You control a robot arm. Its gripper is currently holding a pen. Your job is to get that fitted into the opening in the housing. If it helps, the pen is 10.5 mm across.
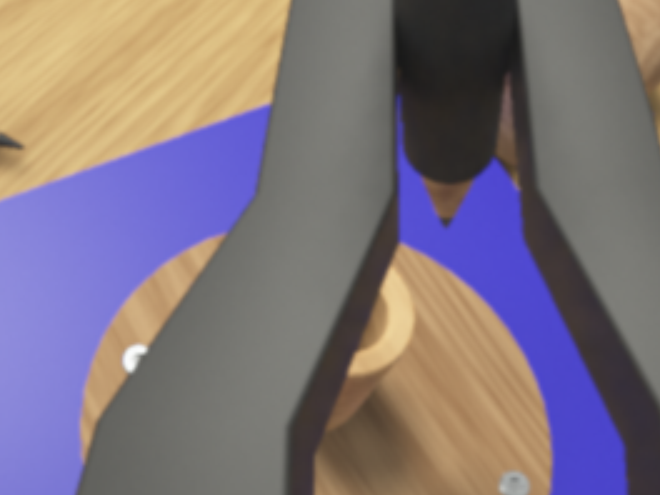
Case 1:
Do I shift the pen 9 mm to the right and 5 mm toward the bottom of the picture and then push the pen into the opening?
No. That move goes the wrong way. Swing the pen's back end 17 deg to the right and 6 deg toward the top of the picture, pivoting on its bottom. Move the pen 9 mm to the left and 5 mm toward the bottom of the picture. Then guide it straight in.
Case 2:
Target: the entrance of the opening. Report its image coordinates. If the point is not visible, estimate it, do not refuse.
[347, 308]
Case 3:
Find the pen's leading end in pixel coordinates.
[445, 224]
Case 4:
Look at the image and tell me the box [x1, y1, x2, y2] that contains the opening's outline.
[302, 267, 390, 350]
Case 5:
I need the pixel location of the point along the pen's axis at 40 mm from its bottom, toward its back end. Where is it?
[453, 54]
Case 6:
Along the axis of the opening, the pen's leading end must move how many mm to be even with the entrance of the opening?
19 mm
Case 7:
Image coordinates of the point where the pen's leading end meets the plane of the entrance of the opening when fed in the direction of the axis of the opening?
[404, 285]
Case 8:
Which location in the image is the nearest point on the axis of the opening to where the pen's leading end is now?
[382, 249]
